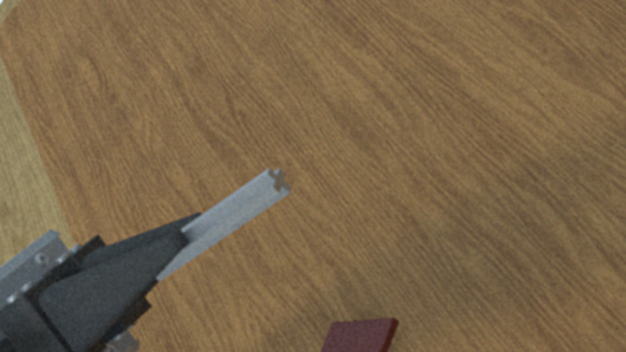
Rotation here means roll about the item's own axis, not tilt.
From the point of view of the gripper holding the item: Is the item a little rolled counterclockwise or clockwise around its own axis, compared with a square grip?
Clockwise

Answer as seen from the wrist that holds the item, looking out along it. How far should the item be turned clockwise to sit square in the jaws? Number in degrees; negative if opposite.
-20
